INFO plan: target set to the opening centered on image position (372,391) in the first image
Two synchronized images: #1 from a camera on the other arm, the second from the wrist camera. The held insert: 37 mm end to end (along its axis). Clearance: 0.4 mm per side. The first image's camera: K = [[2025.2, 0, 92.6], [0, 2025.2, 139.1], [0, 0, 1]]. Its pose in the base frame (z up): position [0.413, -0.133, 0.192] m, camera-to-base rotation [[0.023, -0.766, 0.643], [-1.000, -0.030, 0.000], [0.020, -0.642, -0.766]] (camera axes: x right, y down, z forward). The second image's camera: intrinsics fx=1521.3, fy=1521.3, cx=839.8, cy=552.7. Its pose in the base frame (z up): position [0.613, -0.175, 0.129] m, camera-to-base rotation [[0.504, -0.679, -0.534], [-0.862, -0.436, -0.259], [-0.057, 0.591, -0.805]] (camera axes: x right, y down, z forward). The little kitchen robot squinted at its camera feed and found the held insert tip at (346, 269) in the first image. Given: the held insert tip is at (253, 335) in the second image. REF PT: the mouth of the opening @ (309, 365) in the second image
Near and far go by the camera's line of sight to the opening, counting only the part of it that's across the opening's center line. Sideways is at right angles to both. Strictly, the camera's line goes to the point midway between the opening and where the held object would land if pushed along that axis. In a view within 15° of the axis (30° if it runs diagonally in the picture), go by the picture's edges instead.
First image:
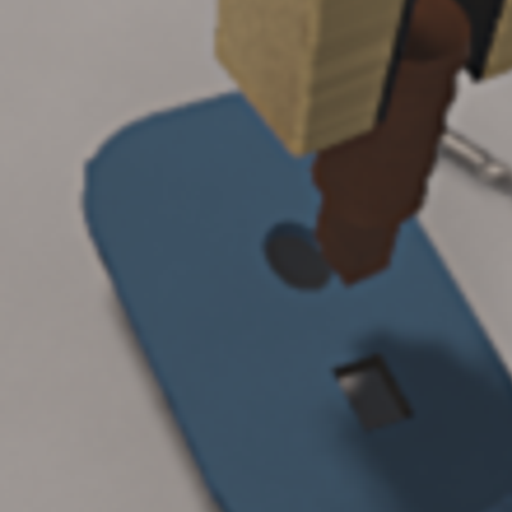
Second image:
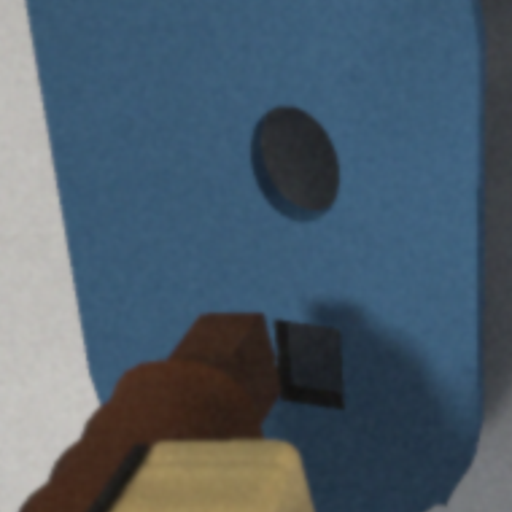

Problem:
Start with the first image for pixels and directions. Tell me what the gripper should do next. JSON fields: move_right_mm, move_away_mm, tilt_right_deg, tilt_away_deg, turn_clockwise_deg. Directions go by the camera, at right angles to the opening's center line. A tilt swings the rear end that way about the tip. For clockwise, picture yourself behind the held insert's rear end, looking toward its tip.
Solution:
{"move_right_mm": 5.3, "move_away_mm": -6.9, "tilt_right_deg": -2, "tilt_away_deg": -2, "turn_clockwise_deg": 9}
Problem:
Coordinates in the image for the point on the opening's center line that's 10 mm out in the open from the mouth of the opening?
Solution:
(385, 337)
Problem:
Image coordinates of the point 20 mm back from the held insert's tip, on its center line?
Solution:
(379, 141)
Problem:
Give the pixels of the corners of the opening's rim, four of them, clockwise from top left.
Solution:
(333, 369), (379, 354), (412, 414), (366, 429)
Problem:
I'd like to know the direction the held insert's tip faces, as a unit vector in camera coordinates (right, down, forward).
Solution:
[-0.06, 0.65, 0.75]
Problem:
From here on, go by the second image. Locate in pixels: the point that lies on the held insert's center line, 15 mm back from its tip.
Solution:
(186, 437)
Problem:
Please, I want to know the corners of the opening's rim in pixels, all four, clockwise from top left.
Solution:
(276, 321), (337, 330), (342, 407), (282, 398)
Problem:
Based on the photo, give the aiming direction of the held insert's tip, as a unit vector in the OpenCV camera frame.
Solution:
[0.01, -0.60, 0.80]
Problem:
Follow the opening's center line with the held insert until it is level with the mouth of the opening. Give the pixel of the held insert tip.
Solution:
(299, 276)
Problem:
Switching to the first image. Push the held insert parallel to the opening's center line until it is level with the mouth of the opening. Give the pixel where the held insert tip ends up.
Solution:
(334, 328)
